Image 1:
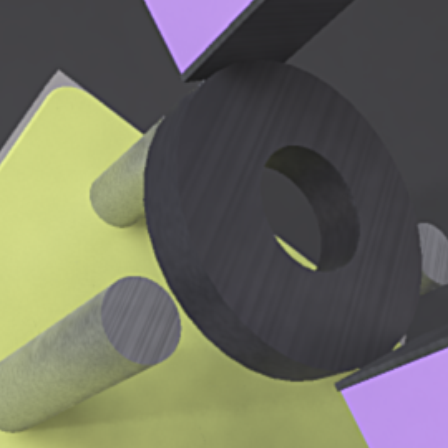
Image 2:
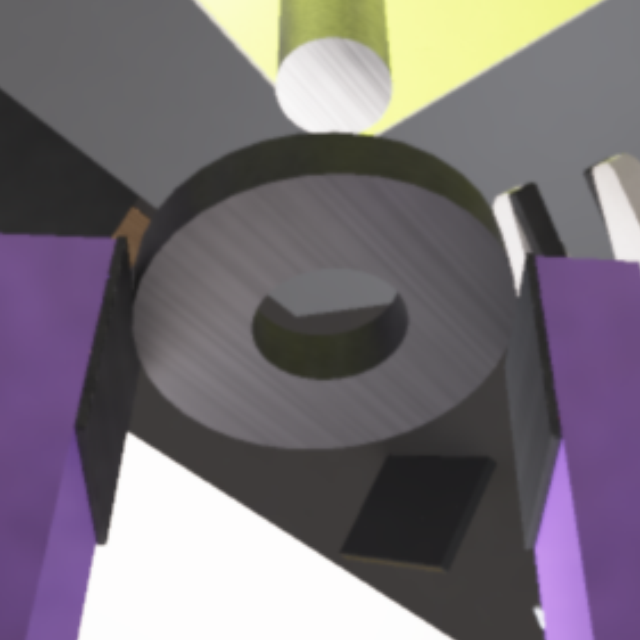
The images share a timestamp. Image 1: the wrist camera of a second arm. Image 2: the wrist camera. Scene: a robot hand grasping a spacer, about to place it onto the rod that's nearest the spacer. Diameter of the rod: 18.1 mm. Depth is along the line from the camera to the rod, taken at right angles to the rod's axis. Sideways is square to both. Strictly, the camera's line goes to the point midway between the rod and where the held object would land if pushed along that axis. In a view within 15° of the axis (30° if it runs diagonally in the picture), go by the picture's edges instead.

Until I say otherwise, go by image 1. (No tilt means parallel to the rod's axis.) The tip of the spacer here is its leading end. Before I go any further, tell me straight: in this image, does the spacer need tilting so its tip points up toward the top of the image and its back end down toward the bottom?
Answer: No
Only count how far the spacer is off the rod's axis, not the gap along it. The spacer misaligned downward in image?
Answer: No
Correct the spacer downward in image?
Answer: Yes
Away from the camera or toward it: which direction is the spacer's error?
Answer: Toward the camera.
